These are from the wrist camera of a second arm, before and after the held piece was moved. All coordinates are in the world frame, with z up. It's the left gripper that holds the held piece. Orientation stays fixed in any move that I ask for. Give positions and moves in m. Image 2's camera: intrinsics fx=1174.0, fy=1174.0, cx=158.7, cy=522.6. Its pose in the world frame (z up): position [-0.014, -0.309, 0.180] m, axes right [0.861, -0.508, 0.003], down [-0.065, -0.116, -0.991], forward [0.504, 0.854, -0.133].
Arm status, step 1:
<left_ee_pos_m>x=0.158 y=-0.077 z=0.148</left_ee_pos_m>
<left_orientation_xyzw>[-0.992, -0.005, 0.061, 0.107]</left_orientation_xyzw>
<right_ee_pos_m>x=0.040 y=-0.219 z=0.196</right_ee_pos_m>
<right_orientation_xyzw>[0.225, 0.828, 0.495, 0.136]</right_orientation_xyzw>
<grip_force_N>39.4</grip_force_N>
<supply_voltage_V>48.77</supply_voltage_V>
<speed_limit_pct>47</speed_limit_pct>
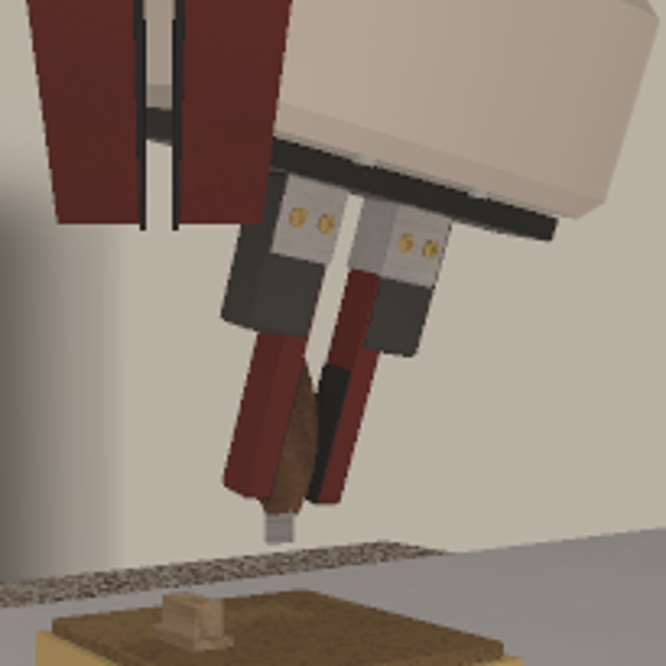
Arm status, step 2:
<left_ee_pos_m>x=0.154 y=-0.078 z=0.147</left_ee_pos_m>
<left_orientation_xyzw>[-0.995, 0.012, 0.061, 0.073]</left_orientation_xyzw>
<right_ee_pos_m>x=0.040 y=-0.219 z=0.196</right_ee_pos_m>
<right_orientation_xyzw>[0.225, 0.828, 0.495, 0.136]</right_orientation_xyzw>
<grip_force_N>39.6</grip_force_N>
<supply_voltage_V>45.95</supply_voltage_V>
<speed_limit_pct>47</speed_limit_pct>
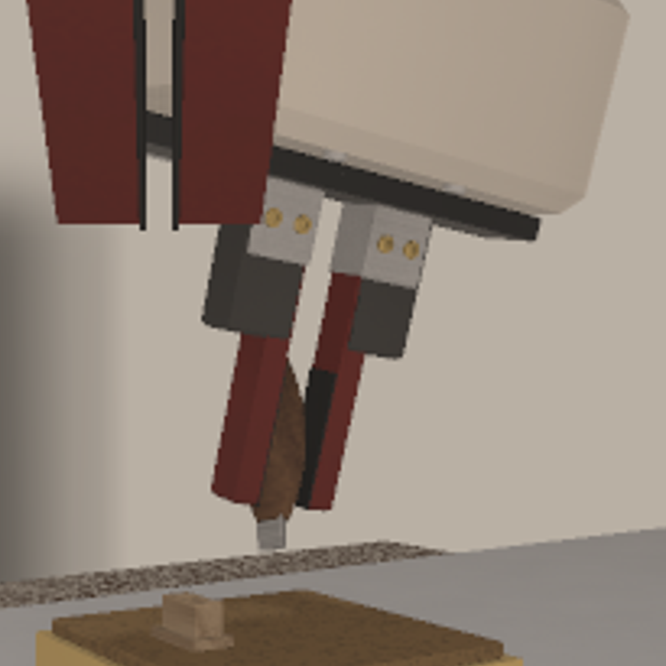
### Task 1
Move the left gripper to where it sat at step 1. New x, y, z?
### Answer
x=0.158 y=-0.077 z=0.148
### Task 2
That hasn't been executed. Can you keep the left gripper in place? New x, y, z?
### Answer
x=0.154 y=-0.078 z=0.147
